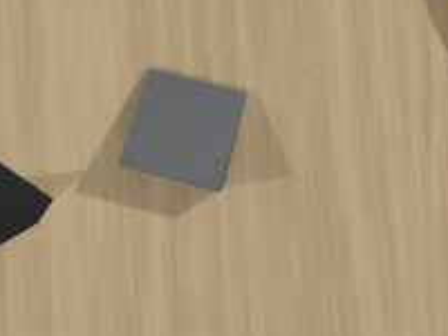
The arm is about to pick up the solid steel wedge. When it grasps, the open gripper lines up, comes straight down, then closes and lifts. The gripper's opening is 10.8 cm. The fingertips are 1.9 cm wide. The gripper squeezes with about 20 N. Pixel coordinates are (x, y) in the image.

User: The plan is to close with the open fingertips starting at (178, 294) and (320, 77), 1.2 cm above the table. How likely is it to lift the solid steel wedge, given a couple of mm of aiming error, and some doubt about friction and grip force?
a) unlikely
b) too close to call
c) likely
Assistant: a
